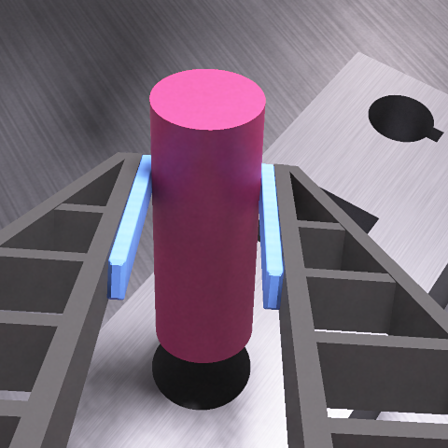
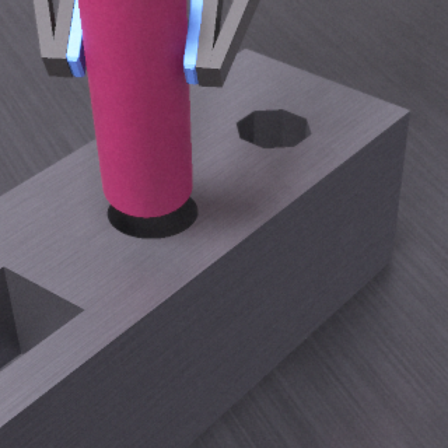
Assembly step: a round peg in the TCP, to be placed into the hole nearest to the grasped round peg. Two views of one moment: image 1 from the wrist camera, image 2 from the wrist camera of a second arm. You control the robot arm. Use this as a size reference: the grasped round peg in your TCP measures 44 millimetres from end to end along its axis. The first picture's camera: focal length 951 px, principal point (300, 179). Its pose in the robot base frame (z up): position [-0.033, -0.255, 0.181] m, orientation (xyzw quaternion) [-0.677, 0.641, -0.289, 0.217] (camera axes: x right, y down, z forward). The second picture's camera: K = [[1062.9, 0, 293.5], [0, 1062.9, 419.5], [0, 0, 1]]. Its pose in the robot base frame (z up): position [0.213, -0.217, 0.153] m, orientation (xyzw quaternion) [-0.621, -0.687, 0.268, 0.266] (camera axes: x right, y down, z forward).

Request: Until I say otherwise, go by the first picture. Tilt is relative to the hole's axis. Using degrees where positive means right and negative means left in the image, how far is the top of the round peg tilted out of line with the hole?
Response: -2.1°
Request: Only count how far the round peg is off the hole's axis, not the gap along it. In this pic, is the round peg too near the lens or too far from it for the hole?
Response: Too far
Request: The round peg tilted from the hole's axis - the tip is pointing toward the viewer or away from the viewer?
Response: Toward
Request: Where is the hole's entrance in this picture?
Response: (201, 365)
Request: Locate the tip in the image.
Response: (204, 327)
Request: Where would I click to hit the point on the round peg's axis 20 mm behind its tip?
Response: (205, 234)
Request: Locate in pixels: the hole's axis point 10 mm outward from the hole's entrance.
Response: (203, 333)
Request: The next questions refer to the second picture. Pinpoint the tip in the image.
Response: (147, 184)
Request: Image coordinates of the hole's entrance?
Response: (152, 211)
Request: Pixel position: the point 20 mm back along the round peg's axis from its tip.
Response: (140, 94)
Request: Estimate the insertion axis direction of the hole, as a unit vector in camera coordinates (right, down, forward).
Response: [-0.03, 0.70, 0.72]
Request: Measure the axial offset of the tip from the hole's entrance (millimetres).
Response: 8 mm
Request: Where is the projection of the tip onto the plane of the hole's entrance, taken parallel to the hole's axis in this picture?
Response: (150, 220)
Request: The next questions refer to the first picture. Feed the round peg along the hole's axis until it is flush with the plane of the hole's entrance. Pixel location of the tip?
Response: (202, 351)
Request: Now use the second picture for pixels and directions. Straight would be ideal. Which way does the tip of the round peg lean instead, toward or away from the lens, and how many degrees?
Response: Away from the lens, 11.8°
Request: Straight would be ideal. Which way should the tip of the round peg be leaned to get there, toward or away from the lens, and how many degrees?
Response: Toward the lens, 11.8°
